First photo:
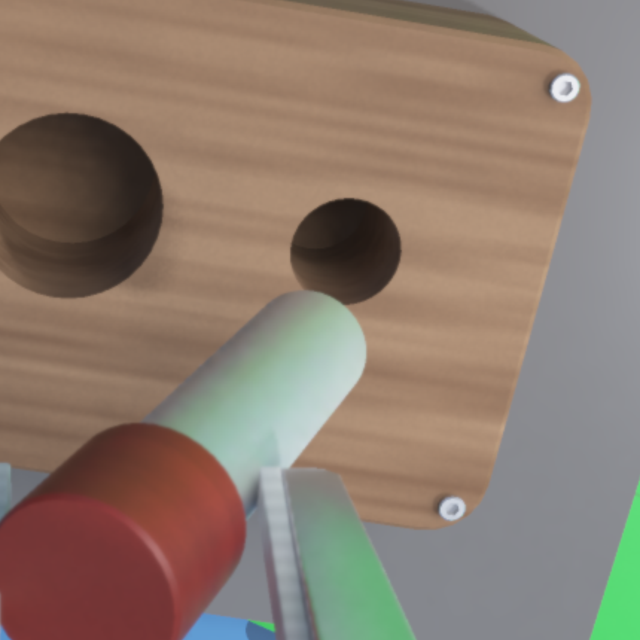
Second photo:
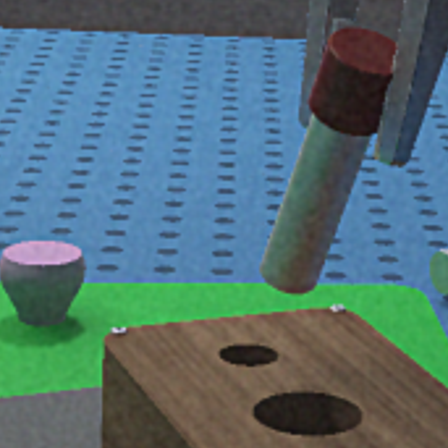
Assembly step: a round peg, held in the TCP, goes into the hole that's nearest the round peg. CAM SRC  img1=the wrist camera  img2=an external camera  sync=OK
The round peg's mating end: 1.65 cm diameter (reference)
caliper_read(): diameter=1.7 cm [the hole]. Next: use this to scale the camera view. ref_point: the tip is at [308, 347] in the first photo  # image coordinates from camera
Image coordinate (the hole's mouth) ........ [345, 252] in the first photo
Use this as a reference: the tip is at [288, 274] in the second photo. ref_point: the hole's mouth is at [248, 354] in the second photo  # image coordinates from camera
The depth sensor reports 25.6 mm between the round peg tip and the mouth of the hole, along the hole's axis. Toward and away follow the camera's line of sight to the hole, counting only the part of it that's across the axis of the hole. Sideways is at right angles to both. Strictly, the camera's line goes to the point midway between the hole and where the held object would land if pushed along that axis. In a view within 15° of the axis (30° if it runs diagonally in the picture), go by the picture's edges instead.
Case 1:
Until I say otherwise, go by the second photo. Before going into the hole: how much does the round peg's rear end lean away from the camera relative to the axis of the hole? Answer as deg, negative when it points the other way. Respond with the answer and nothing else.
-20

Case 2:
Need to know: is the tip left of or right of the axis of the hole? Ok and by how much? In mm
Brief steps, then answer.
Tip at [288, 274], hole at [248, 354]
Gap along the axis ≈ 25.6 mm
Pushed straight in, it lands at [284, 361]
Its miss has a component of 36.0 px right
Scale that way ≈ 3.58 px/mm
Offset = 36.0 / 3.58 = 10.1 mm
So: right, 10.1 mm

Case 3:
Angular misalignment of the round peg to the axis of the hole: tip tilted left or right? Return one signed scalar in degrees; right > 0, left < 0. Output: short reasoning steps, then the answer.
Tip at [288, 274]
50 mm back along its center line: [339, 131]
If it were straight, that would be at [296, 98]
The difference has a component of 43.6 px right
At about 3.78 px/mm, that's 43.6 / 3.78 = 11.5 mm
Its rear end leans asin(11.5 / 50) = 13° that way, so its tip points left
So: -13

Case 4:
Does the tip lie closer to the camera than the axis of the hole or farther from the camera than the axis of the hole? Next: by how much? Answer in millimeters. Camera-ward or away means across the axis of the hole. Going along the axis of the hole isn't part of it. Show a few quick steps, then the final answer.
The second photo: tip at [288, 274], hole at [248, 354]
The first photo: tip at [308, 347], hole at [345, 252]
Let g be the gap along the axis, d the offset away from the second photo's camera, and s the offset to the right in the second photo
s ≈ 10.1 mm
In the second photo it looks 22.3 mm out along the axis: 0.93 g + 0.36 d = 22.3
In the first photo it looks 9.0 mm out along the axis: 0.31 g + 0.84 d + 0.44 s = 9.0
Solving: g = 25.5 mm, d = -4.0 mm
So: closer, 4.0 mm
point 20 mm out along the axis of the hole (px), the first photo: [367, 290]
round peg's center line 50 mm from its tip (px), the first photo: [176, 489]
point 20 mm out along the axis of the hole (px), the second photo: [251, 287]
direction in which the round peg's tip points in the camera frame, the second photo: [-0.28, 0.79, 0.54]
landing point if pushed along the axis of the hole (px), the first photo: [286, 292]
